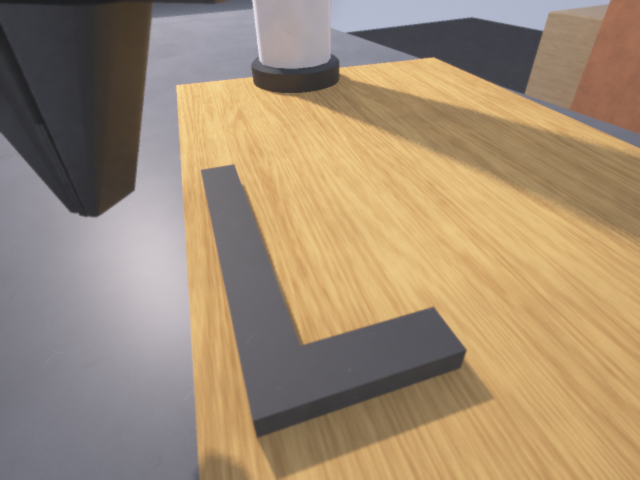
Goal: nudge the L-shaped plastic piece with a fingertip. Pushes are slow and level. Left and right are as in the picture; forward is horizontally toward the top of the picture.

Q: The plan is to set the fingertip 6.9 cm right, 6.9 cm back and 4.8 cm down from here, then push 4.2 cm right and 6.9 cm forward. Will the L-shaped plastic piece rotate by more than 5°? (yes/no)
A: yes
